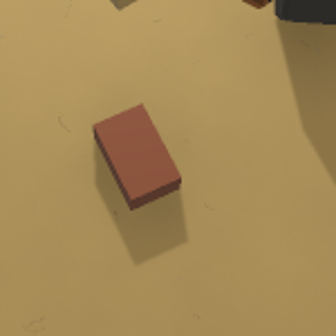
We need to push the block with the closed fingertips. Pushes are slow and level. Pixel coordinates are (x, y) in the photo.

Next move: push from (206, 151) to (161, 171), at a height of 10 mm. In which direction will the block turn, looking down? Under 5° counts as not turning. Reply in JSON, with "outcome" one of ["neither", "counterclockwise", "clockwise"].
{"outcome": "clockwise"}

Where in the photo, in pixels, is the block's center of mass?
(136, 156)

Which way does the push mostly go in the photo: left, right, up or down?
left
